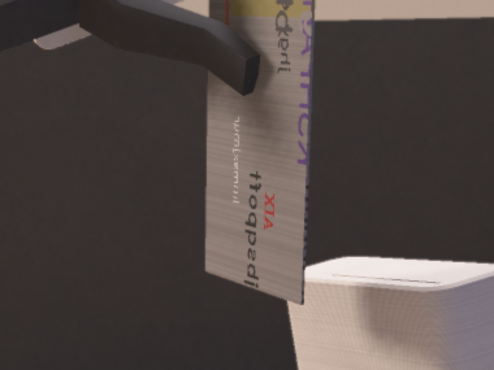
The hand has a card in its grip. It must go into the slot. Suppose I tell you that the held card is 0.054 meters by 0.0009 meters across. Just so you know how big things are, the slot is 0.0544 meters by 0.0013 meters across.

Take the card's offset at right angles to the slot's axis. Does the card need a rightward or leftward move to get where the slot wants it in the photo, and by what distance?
Rightward, 38.3 mm
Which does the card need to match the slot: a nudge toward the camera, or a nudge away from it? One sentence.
It needs a nudge away from the camera.
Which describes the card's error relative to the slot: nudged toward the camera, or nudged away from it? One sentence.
It's nudged toward the camera.
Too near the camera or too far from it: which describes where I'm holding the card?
Too near the camera.
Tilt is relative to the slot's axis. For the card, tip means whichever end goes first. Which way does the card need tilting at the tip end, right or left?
Right
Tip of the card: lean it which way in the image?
Right
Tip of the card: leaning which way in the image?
Left
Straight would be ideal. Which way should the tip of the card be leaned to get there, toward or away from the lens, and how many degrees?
Toward the lens, 2°
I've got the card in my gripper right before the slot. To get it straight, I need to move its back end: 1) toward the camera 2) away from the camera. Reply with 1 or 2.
2
